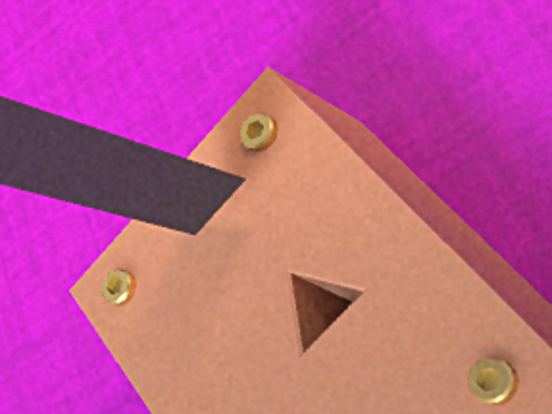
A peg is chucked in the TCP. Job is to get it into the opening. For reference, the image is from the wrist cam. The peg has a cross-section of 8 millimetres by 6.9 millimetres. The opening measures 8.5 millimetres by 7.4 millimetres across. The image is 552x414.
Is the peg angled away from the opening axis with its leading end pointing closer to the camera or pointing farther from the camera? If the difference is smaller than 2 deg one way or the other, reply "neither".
Farther
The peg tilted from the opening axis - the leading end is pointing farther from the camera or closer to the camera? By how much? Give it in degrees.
Farther, 13 deg
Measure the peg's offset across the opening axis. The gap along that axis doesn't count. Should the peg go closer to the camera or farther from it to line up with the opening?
Closer
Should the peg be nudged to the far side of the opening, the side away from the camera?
No
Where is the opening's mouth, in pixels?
(316, 304)
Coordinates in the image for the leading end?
(206, 192)
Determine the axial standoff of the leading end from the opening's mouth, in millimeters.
6.2 mm
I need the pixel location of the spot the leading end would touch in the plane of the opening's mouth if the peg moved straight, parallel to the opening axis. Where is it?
(241, 210)
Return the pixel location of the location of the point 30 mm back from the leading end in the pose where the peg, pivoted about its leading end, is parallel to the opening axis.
(9, 94)
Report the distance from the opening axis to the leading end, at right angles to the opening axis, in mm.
14.5 mm
